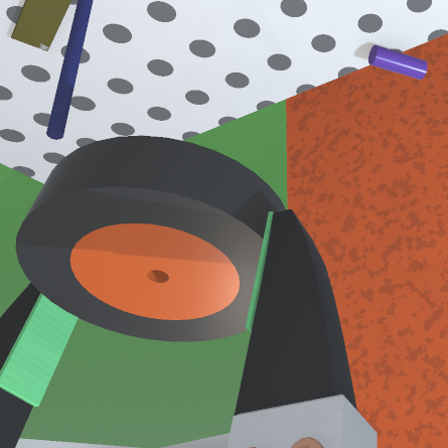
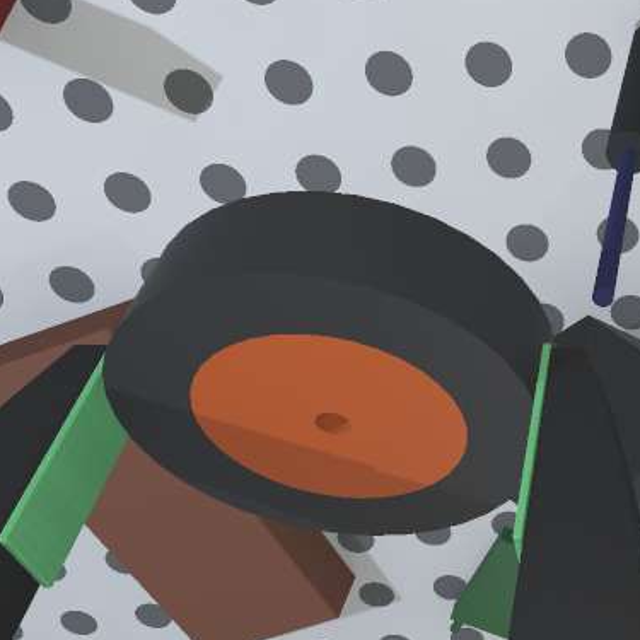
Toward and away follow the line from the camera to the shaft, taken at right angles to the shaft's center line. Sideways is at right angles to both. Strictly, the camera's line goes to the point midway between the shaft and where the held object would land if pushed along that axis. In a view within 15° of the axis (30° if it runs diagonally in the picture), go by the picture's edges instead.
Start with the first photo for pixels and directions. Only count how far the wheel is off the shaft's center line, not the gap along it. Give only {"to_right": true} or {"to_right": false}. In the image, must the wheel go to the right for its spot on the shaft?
{"to_right": false}
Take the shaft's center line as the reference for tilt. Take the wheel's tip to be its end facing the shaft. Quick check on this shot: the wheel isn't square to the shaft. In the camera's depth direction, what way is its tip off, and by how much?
Away from the camera, 11°
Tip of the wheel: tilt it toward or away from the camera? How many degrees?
Toward, 11°
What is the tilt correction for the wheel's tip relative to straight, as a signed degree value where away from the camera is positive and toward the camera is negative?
-11°
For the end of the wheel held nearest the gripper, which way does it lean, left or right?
left
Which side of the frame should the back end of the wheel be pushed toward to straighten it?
Right
